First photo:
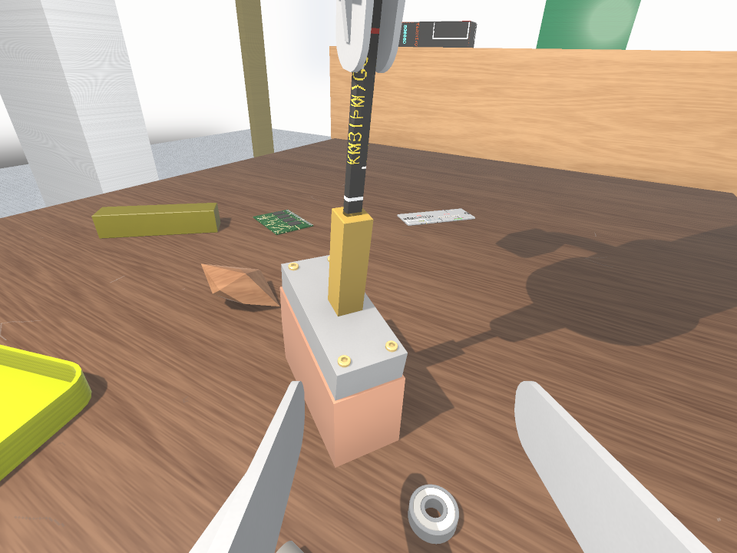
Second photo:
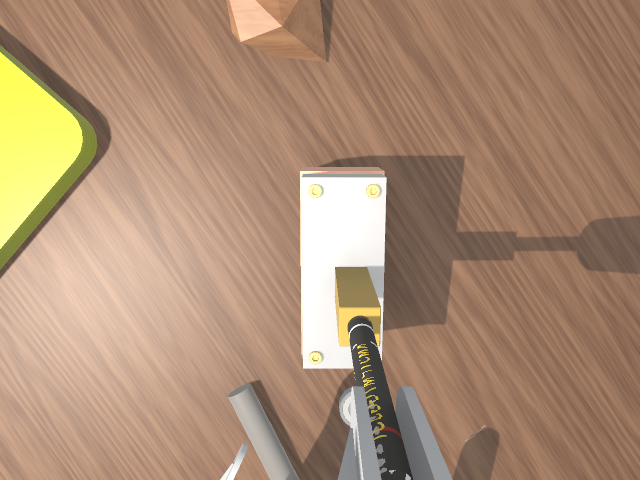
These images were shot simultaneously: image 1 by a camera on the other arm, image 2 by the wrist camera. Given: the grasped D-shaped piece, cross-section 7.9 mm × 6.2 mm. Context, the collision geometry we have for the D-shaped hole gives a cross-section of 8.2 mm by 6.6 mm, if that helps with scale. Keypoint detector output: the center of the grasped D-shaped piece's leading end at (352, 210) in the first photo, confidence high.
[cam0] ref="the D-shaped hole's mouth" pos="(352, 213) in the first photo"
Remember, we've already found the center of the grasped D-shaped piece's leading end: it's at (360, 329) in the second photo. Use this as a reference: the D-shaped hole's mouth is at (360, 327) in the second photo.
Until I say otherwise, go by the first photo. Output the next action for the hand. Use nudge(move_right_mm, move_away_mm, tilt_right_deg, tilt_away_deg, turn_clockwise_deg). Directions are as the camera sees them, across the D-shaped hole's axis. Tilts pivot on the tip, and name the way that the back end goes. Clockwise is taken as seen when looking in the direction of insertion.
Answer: nudge(0.0, 0.0, 0, 0, 0)
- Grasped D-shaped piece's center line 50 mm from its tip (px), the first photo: (363, 78)
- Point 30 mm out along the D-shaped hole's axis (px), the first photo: (358, 141)
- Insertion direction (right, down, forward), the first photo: [-0.10, 0.79, 0.61]
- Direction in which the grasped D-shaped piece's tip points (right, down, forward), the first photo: [-0.10, 0.79, 0.61]
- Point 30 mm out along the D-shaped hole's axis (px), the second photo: (368, 368)
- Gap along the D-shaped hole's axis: 1.3 mm
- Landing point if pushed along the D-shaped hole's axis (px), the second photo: (360, 327)
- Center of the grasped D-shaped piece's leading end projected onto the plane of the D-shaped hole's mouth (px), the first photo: (352, 213)
